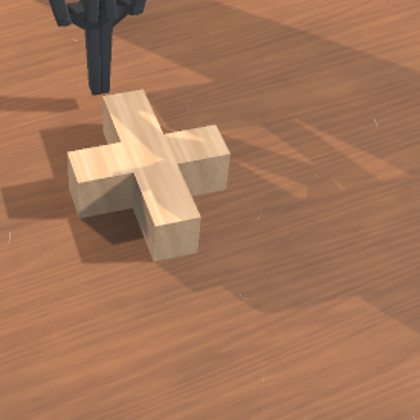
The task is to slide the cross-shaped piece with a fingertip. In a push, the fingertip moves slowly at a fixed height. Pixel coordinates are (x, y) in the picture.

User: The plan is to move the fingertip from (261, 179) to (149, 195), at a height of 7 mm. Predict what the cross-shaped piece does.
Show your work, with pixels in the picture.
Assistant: In the picture, it goes mostly left.
The center of mass is at (148, 171). Projected to the push's height, it's at (147, 179).
The push's line passes below the center of mass.
Pushing left, below the center of mass, turns it clockwise.
Answer: It slides, and turns clockwise by about 15° (seen from above).
